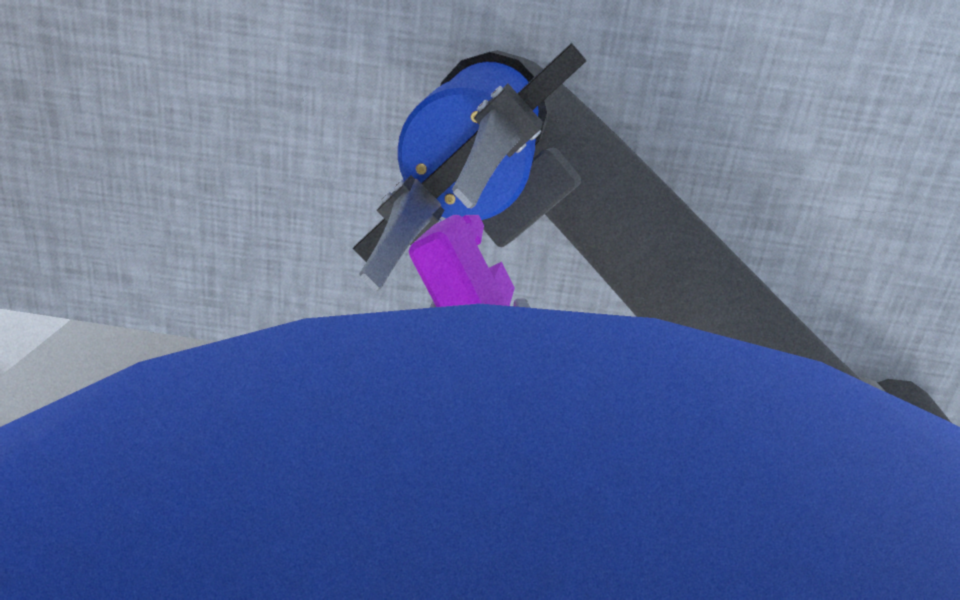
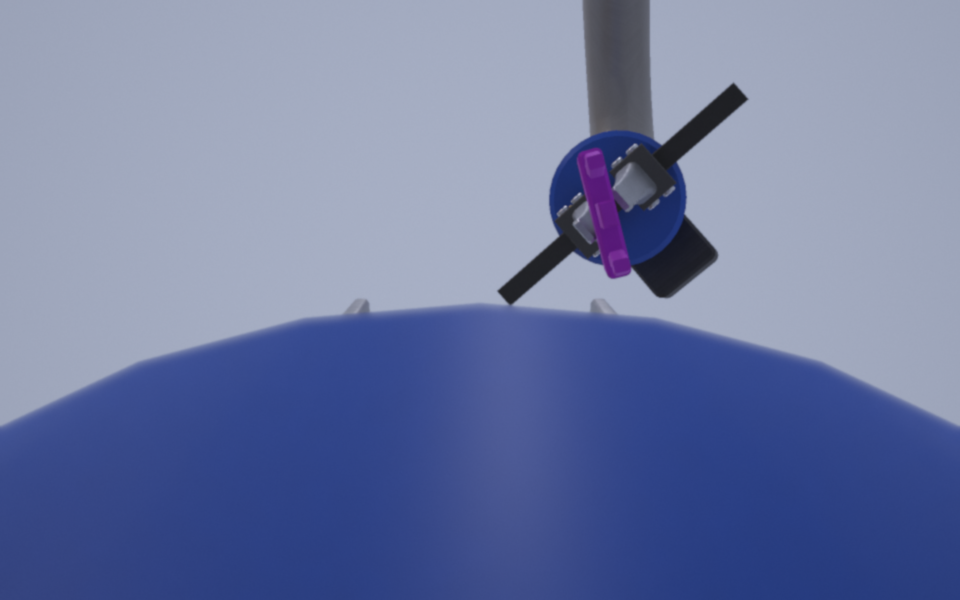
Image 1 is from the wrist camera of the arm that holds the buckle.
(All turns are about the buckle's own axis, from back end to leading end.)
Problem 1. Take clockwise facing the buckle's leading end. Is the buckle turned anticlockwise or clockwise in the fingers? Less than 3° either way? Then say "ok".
clockwise
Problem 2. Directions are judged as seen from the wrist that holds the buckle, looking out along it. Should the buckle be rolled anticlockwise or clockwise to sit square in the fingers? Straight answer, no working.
clockwise
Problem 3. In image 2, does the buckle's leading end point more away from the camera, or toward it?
toward
